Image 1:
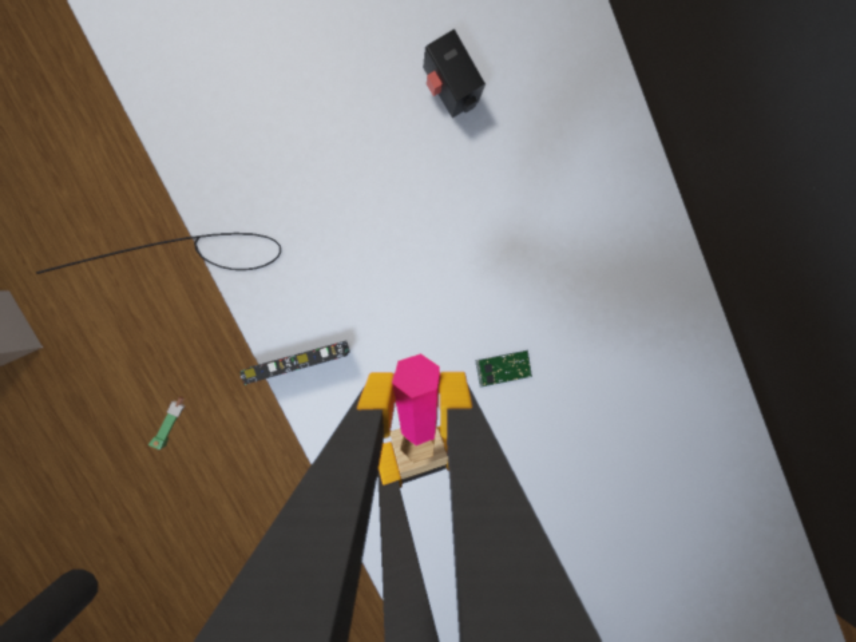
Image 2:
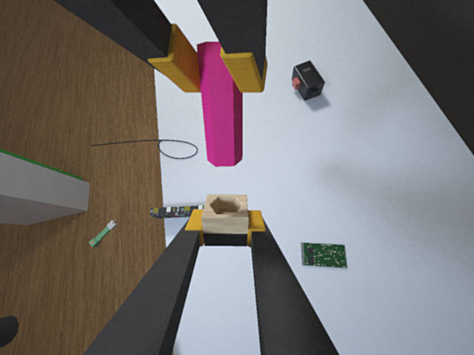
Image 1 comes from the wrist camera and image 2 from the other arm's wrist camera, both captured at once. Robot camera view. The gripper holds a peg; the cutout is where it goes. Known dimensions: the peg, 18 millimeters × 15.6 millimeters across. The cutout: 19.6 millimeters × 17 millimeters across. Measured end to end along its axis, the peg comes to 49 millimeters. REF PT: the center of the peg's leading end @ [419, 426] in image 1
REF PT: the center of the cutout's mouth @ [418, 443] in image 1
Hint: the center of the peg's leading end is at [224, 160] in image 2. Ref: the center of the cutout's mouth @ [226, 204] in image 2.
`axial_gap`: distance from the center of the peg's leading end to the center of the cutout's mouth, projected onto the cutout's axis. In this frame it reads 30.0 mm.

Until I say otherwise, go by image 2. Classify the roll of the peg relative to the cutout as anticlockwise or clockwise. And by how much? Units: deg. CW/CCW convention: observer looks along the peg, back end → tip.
anticlockwise, 3.0 degrees

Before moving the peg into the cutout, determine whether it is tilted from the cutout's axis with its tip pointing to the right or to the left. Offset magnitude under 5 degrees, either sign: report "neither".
neither

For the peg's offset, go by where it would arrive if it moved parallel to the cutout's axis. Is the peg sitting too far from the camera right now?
No

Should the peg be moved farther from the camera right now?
Yes

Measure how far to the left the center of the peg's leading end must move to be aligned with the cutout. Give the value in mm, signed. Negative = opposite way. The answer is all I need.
-0.1

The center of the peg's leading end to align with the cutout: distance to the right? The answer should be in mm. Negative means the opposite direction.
+0.1
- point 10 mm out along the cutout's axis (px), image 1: [418, 436]
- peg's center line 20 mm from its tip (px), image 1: [418, 408]
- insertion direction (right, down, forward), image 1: [-0.02, 0.62, 0.78]
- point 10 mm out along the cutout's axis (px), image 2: [225, 190]
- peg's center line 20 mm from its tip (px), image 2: [223, 119]
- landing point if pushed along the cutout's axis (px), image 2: [225, 207]
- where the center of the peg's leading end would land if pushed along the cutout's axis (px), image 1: [419, 448]
